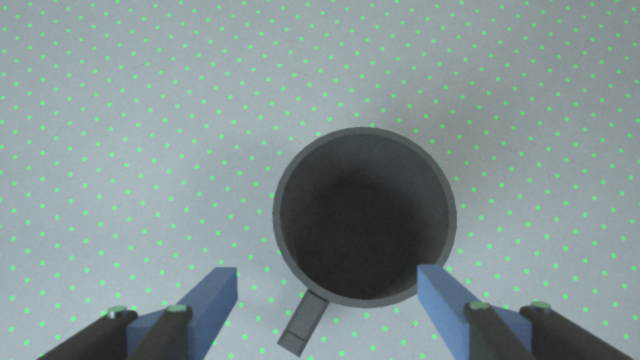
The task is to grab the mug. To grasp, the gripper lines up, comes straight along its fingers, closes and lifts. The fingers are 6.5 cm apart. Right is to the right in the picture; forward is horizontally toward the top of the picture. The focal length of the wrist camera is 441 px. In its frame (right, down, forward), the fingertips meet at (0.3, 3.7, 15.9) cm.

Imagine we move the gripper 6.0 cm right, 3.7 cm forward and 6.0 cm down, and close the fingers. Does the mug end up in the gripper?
Yes.
